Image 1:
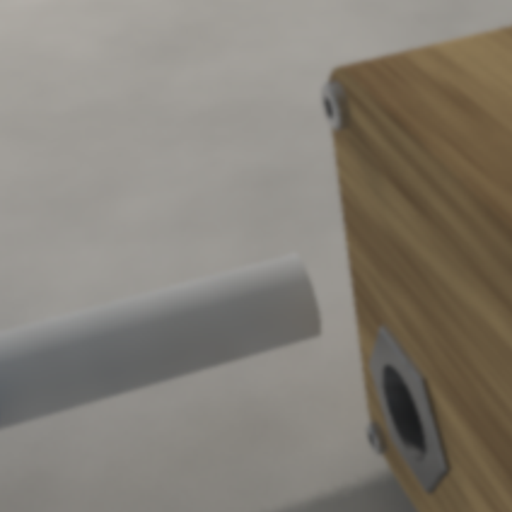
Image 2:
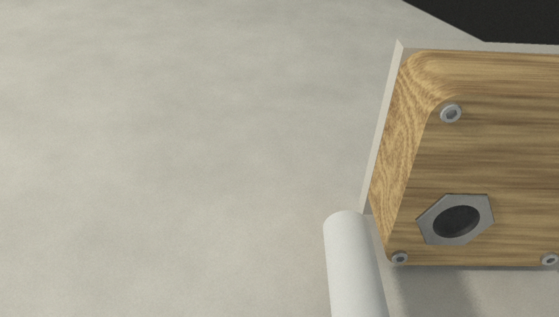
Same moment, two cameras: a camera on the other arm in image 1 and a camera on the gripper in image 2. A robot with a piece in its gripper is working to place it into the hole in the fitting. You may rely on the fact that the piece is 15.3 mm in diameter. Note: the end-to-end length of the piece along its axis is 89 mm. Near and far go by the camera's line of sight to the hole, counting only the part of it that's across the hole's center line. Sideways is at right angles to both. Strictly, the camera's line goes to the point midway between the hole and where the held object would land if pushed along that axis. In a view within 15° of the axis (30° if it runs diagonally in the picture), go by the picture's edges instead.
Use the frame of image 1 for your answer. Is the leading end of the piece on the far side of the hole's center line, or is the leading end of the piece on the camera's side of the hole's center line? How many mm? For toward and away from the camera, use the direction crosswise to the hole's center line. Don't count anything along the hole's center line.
Far side, 30.0 mm

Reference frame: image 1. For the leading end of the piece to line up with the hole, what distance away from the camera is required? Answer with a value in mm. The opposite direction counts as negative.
-30.0

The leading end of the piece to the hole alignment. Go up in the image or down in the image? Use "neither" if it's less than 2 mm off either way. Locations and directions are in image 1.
Down

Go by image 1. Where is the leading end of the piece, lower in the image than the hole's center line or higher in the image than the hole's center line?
Higher

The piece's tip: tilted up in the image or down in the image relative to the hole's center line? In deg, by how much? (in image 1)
Down, 2°

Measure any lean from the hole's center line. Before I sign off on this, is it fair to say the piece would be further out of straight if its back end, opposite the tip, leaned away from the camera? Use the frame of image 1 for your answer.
Yes

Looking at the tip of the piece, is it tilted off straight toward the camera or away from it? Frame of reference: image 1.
Toward
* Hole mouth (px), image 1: [403, 413]
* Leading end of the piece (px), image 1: [307, 295]
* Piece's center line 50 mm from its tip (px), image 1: [22, 374]
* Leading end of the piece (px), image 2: [345, 227]
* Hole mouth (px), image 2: [456, 222]
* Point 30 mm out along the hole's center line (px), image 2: [496, 299]
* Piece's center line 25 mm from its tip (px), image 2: [356, 291]
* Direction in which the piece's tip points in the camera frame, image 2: [0.01, -0.60, 0.80]
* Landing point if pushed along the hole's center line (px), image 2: [344, 223]
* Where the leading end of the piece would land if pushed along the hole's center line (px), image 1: [316, 292]

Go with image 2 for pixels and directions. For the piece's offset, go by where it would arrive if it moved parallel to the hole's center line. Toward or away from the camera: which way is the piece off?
Toward the camera

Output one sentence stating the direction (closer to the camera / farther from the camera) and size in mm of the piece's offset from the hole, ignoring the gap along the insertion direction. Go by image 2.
The piece is 16.1 mm closer to the camera.
